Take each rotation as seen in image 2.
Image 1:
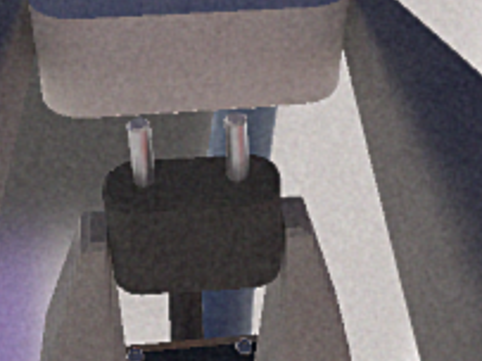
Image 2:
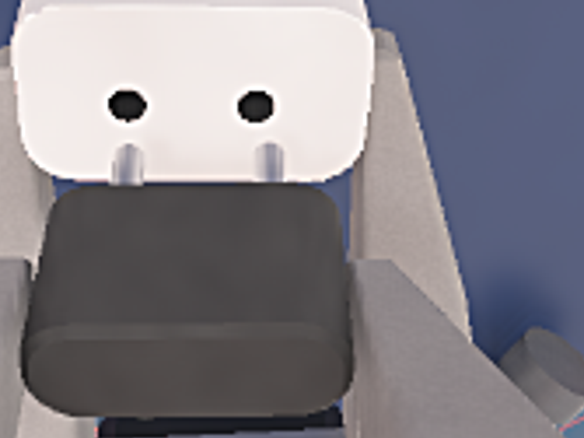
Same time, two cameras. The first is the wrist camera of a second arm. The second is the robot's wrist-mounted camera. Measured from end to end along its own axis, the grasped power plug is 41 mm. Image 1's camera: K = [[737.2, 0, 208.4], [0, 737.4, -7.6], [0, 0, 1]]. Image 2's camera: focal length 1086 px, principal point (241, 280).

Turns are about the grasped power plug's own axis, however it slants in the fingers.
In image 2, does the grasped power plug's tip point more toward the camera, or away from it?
Away

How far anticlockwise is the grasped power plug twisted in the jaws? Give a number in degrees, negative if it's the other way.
3.1

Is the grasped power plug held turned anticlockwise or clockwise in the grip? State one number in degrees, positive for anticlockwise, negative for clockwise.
3.1
